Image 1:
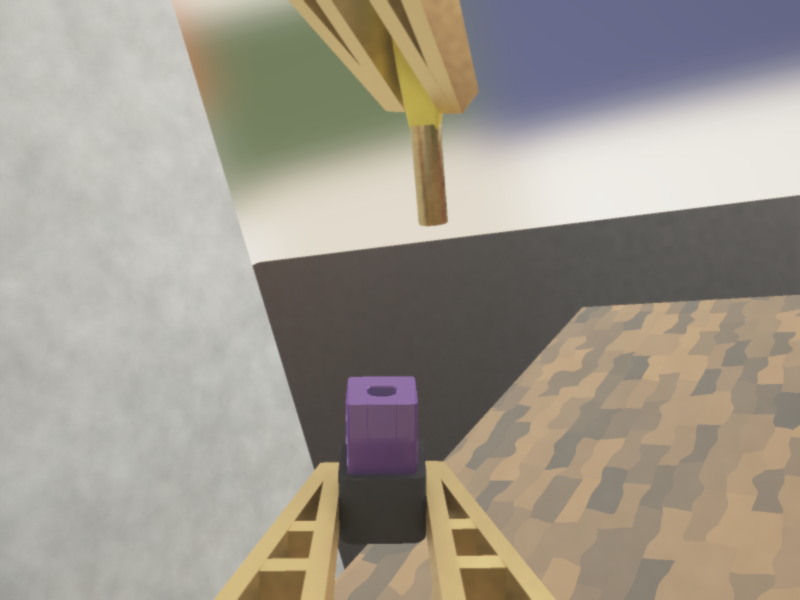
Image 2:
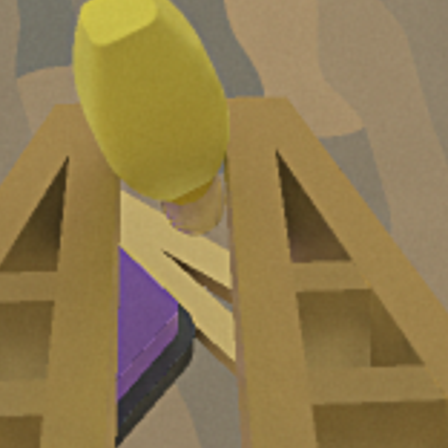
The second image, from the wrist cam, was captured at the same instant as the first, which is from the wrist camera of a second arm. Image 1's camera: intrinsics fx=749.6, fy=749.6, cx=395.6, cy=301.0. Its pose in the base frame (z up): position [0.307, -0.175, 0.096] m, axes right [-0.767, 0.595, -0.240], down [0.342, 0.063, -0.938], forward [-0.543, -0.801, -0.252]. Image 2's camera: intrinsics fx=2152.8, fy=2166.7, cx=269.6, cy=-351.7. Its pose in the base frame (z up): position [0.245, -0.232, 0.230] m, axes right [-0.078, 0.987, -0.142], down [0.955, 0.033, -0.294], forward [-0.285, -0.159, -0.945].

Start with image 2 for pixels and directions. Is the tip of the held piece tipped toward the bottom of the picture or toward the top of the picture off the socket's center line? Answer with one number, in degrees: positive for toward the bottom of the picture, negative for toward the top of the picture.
-3

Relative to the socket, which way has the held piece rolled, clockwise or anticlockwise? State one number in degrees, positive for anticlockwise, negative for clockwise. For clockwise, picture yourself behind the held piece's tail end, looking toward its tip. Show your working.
Across its tip, its midline runs from (167, 218) to (222, 189)
Matched to the socket, that would run from (174, 227) to (215, 180)
So it's rolled about 22° clockwise
Final answer: -22

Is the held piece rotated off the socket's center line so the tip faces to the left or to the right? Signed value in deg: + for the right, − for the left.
4

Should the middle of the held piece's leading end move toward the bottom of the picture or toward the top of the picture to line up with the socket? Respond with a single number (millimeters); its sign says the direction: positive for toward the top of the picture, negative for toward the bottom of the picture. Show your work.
Tip at (194, 204), socket at (85, 310)
Gap along the axis ≈ 28.1 mm
Pushed straight in, it lands at (190, 276)
Its miss has a component of 34.5 px toward the top of the picture
Scale that way ≈ 12.74 px/mm
Offset = 34.5 / 12.74 = 2.7 mm
Final answer: -2.7

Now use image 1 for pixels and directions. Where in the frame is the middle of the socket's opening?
(381, 389)

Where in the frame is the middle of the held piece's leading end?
(433, 223)

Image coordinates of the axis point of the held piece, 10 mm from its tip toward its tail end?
(427, 153)

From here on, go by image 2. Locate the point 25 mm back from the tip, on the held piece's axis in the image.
(168, 138)

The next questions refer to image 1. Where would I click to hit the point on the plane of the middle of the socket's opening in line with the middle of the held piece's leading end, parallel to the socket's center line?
(430, 401)

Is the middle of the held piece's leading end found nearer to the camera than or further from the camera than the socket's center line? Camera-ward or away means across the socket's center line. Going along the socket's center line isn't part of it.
Nearer

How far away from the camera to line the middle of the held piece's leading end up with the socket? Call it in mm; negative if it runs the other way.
4.3

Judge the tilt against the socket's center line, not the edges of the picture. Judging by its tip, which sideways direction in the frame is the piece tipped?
Right

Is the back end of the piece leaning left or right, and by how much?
Left, 5°
